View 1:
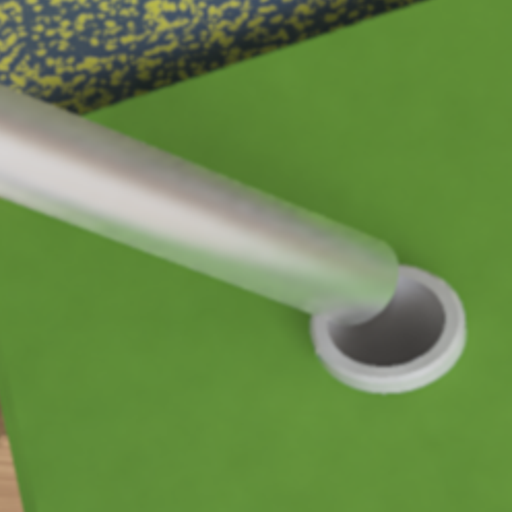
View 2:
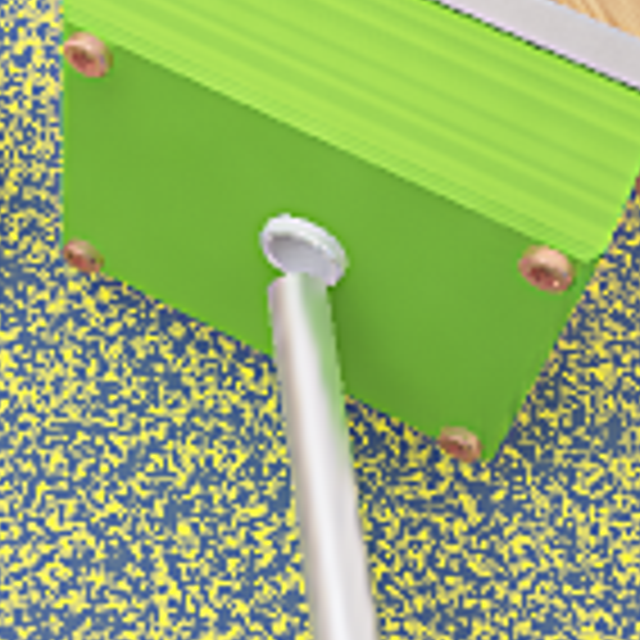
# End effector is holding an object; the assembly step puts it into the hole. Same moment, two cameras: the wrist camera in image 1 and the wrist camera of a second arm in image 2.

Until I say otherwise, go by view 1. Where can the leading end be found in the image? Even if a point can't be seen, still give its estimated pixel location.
(356, 281)
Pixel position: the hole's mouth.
(385, 320)
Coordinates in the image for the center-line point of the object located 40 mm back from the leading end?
(25, 150)
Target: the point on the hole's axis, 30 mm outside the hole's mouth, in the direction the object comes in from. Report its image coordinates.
(344, 135)
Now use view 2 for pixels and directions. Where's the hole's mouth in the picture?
(299, 258)
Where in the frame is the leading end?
(296, 287)
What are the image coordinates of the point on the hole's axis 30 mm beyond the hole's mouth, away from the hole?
(199, 437)
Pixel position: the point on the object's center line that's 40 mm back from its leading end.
(336, 572)
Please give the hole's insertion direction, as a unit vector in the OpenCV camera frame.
[0.45, -0.70, 0.56]
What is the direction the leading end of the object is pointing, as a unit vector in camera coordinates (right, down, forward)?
[-0.10, -0.81, 0.57]
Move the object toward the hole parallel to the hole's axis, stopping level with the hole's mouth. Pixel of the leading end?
(304, 274)
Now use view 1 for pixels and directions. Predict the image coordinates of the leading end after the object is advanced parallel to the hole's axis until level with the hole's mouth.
(360, 294)
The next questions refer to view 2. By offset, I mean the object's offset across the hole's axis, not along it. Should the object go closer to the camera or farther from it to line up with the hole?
Closer
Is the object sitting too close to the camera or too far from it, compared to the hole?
Too far
